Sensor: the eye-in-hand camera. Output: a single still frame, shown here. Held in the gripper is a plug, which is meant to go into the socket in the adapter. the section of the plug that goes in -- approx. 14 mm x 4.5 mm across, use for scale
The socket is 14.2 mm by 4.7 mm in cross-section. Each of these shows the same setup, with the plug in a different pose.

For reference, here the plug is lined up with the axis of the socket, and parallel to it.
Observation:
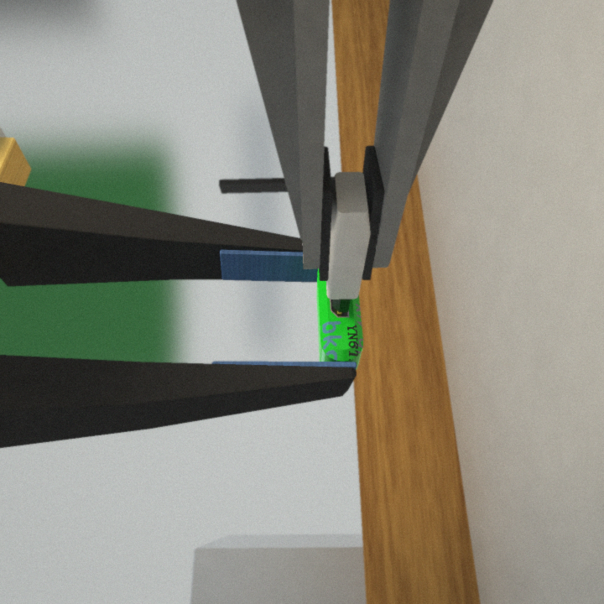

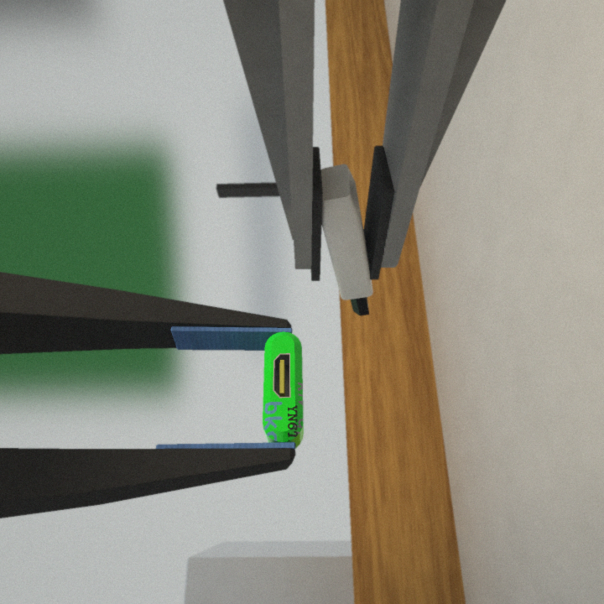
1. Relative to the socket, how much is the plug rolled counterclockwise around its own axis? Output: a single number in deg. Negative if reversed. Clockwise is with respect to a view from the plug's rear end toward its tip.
0
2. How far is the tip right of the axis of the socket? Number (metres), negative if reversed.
0.0224
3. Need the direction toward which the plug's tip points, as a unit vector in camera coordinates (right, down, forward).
[0.23, 0.62, 0.75]

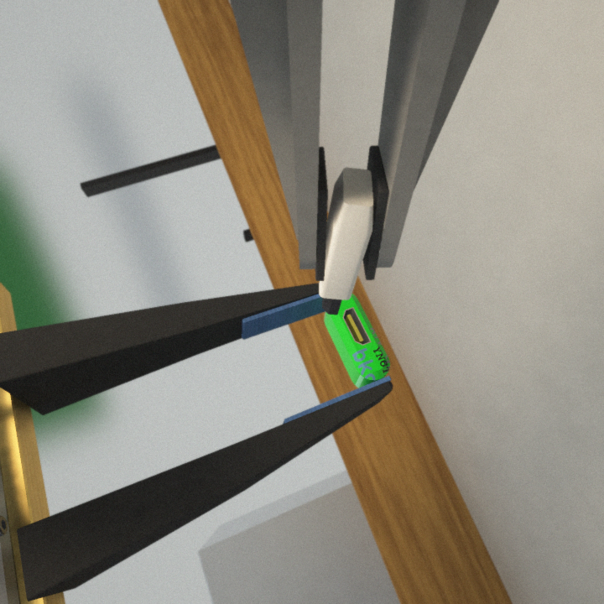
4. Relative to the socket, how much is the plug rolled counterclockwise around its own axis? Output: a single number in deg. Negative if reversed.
-26
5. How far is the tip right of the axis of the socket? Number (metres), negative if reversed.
-0.0107
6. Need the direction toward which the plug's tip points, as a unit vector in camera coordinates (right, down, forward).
[-0.10, 0.57, 0.82]

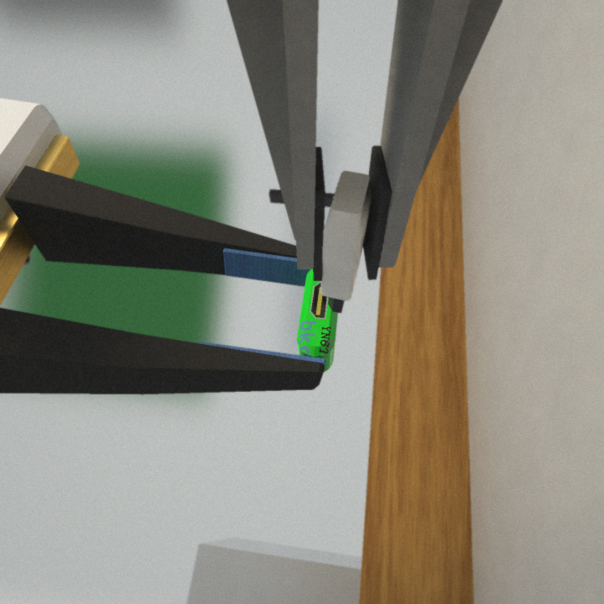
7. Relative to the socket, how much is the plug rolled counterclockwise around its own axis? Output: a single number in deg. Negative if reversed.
-7
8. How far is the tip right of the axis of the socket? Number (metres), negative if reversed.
0.0060
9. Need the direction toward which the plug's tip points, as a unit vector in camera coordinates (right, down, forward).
[0.01, 0.51, 0.86]

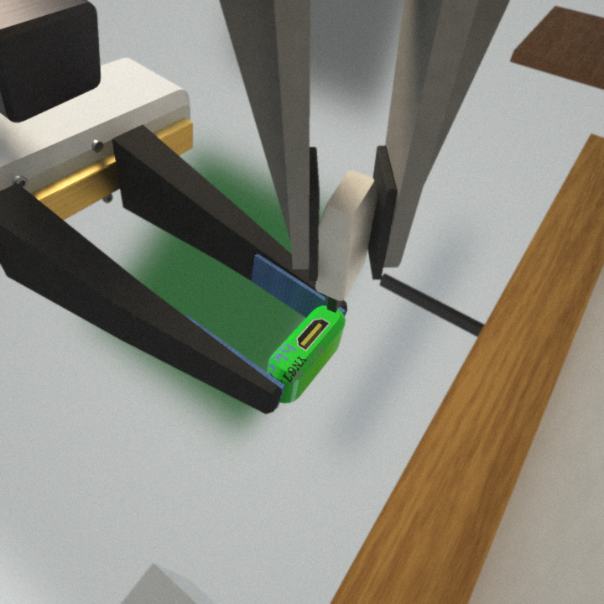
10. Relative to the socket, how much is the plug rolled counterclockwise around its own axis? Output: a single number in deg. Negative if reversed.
7
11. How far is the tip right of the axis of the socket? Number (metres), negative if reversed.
0.0057
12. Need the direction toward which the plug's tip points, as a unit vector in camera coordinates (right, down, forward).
[0.01, 0.51, 0.86]

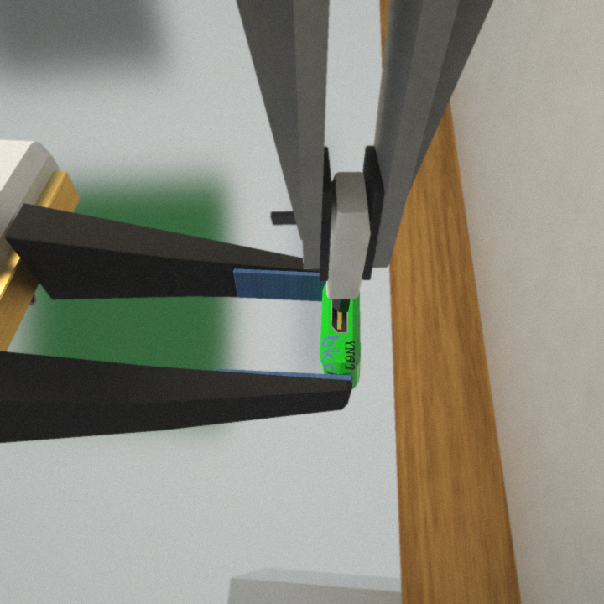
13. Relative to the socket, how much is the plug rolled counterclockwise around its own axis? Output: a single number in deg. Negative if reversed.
4
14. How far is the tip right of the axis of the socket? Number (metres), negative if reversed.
0.0000
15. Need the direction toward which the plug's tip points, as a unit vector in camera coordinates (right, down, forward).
[0.01, 0.51, 0.86]

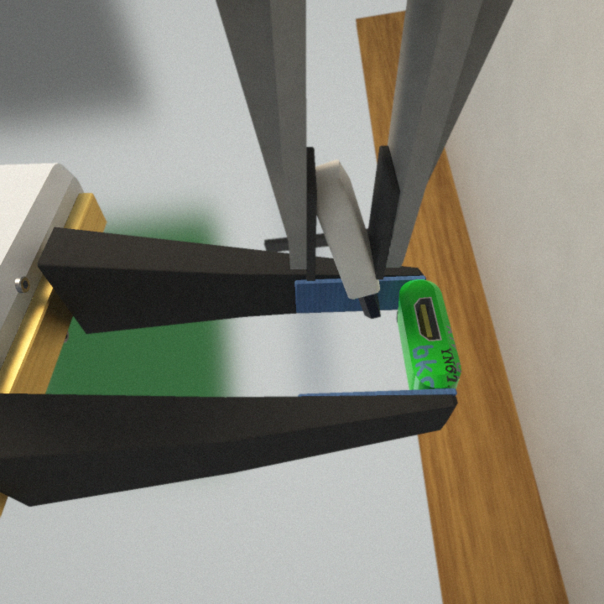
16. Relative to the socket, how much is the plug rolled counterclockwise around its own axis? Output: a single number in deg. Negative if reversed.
0
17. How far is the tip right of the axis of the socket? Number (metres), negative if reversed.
-0.0156
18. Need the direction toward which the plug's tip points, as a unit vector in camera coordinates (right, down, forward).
[0.35, 0.74, 0.57]

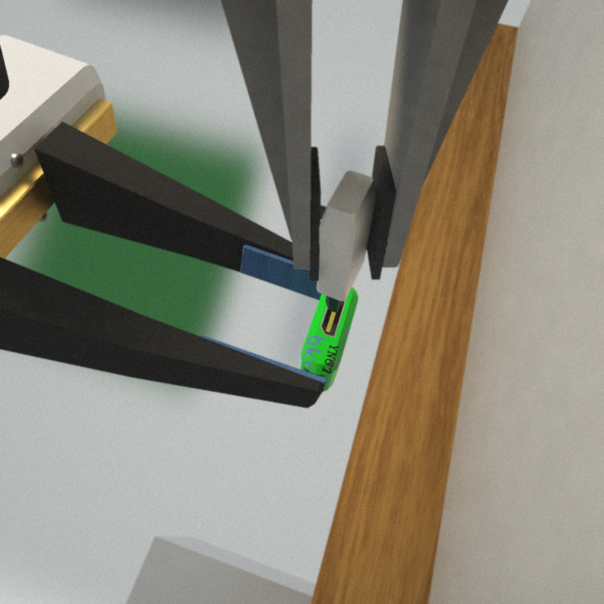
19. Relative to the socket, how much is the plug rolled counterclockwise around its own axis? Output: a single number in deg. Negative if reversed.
-8
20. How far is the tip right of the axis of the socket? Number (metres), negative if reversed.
0.0001
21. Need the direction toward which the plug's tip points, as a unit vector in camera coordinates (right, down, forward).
[0.01, 0.51, 0.86]
